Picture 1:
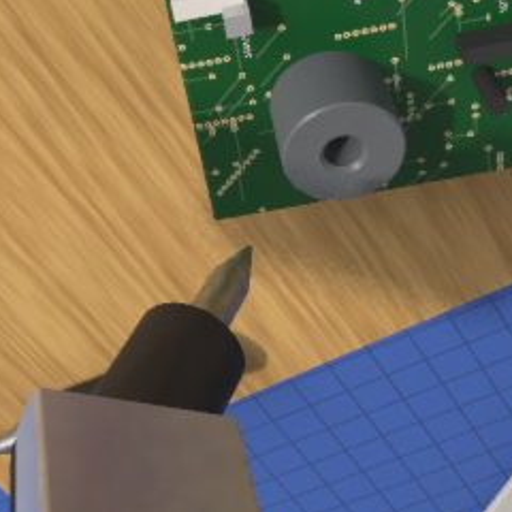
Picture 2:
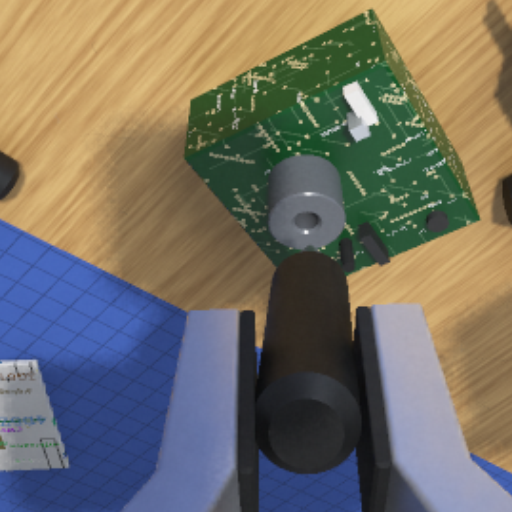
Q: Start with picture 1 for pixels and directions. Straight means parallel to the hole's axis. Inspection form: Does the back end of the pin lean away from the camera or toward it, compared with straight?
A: The back end leans 12° toward the camera.
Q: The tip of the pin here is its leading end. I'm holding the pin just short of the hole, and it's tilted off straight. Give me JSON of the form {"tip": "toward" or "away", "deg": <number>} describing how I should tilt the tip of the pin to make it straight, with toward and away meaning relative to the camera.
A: {"tip": "toward", "deg": 12}
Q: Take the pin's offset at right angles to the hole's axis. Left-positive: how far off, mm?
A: 14 mm
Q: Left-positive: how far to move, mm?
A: -14 mm
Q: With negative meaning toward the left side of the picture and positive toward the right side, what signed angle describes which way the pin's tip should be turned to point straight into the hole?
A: -24°
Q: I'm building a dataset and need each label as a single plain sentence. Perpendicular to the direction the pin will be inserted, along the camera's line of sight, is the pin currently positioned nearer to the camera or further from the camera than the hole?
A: It is positioned nearer to the camera.
